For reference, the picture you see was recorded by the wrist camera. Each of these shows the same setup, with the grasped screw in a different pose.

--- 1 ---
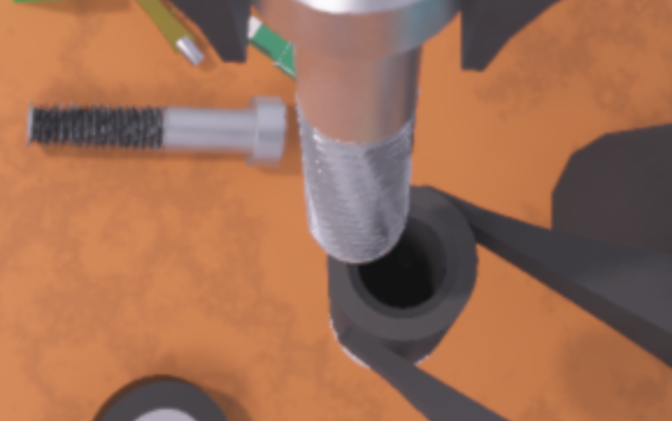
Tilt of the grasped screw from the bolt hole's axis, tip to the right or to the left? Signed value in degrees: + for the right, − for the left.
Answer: +1
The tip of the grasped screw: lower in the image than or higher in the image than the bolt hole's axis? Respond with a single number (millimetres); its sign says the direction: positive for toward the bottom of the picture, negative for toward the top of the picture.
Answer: -1.4
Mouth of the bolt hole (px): [402, 259]
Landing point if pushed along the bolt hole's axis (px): [354, 251]

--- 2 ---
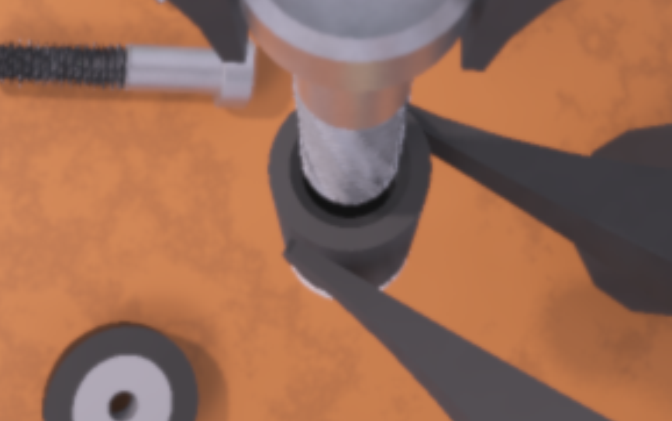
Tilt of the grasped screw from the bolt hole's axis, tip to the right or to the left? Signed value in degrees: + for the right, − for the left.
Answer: 0
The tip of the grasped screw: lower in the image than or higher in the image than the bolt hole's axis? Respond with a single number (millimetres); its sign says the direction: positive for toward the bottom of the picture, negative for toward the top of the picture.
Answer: +0.2
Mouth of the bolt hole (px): [350, 166]
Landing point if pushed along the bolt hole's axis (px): [350, 167]

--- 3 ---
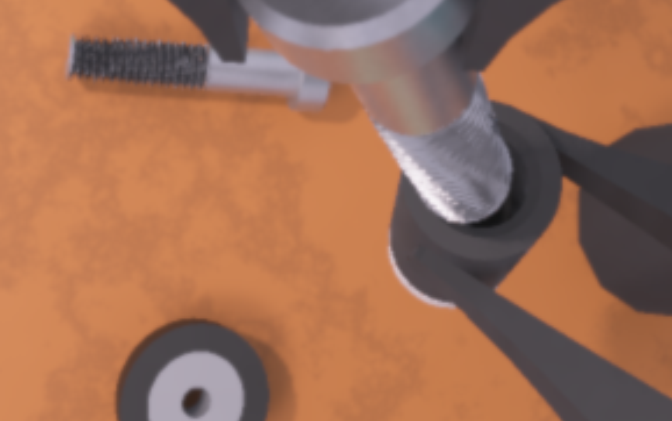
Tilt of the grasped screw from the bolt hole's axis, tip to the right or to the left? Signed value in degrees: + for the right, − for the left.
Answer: +14
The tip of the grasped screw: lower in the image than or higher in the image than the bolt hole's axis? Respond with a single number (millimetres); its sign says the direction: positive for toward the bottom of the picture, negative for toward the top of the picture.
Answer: +2.7
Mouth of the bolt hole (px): [482, 176]
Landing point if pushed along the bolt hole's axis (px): [457, 191]
